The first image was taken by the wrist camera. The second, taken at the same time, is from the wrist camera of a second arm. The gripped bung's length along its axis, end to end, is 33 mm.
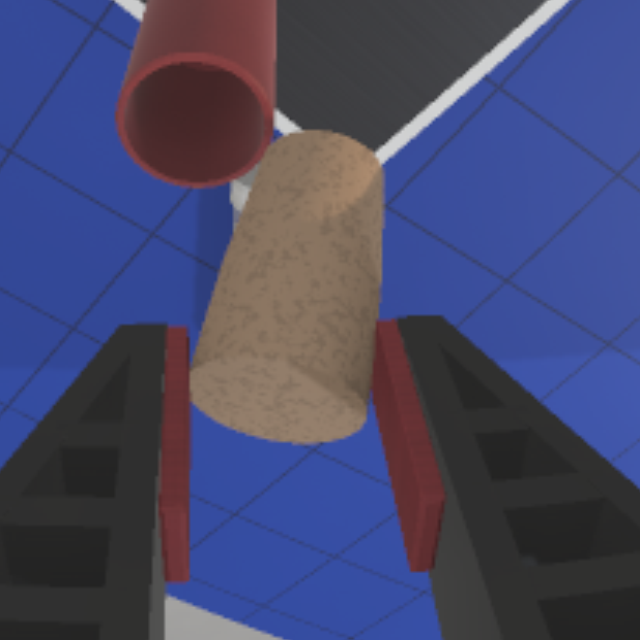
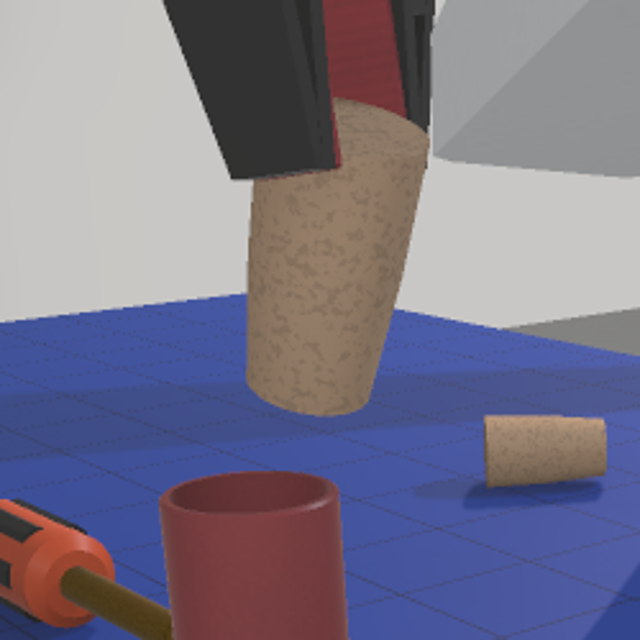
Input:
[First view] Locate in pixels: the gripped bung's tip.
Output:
[322, 172]
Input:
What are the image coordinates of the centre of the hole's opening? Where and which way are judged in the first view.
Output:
[194, 124]
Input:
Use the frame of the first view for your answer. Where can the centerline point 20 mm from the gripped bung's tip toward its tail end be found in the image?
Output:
[296, 304]
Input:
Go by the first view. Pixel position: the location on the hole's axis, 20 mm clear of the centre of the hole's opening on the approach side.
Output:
[180, 212]
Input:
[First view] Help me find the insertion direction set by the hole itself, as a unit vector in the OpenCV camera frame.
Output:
[0.05, -0.50, 0.86]
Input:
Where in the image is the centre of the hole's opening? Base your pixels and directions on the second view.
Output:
[249, 492]
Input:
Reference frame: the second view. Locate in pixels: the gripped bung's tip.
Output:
[308, 385]
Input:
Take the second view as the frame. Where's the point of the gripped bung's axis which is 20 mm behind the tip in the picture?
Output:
[329, 234]
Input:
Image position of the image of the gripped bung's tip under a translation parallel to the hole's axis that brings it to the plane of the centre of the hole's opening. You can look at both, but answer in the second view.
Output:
[313, 458]
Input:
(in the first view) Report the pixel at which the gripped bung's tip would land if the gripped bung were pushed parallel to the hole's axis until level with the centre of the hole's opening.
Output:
[320, 133]
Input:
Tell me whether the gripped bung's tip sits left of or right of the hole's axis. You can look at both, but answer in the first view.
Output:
right
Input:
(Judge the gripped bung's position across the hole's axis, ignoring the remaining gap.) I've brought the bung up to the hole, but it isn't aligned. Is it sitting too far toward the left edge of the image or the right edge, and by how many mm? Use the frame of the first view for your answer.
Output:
The right edge, 17.0 mm
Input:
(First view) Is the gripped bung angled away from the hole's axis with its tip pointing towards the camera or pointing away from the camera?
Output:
towards
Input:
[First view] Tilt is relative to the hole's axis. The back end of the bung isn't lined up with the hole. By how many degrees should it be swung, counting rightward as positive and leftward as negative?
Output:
+9°
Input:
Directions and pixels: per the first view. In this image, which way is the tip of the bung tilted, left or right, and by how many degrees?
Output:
Right, 9 degrees
